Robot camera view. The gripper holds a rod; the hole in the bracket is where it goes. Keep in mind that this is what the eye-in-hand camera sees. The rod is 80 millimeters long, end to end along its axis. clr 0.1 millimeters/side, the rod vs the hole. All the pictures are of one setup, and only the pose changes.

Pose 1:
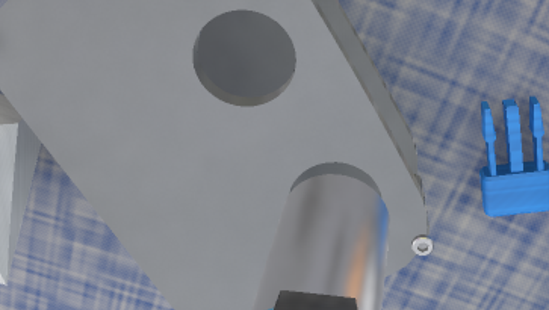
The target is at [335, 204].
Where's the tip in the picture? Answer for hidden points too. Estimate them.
[336, 216]

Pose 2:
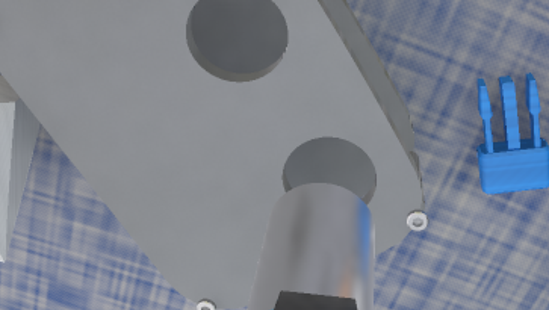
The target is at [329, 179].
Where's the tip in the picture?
[322, 224]

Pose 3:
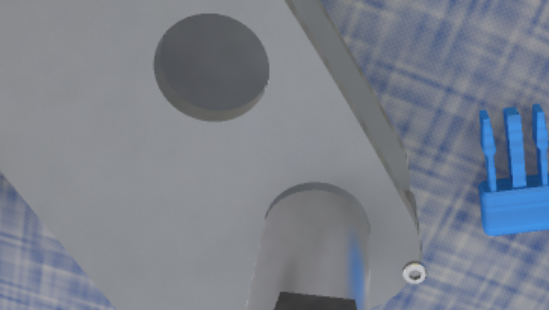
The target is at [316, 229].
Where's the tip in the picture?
[316, 232]

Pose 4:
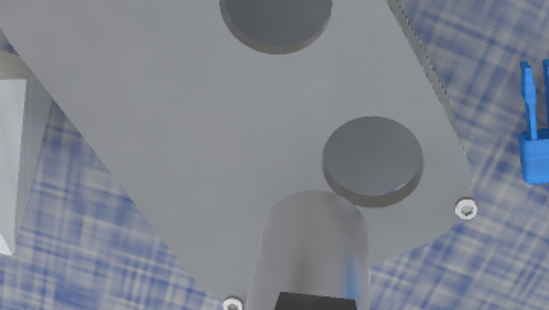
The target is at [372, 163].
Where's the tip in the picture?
[316, 232]

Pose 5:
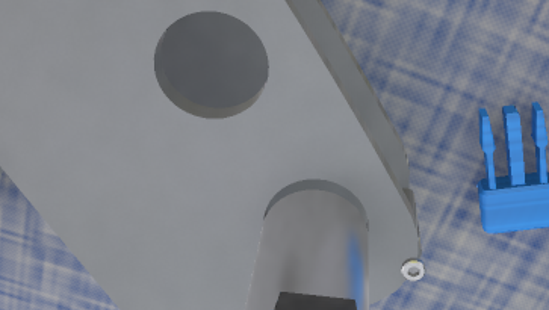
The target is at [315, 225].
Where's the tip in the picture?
[315, 232]

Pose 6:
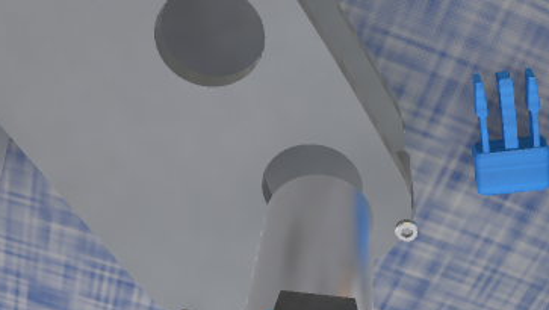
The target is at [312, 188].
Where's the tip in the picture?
[320, 216]

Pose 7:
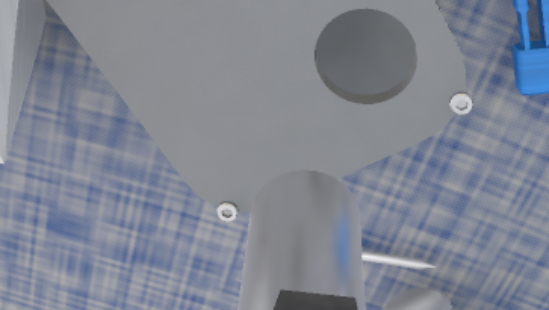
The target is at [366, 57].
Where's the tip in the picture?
[305, 211]

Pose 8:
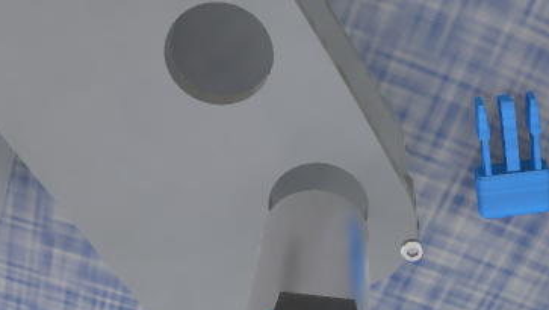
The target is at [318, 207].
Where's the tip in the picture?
[316, 232]
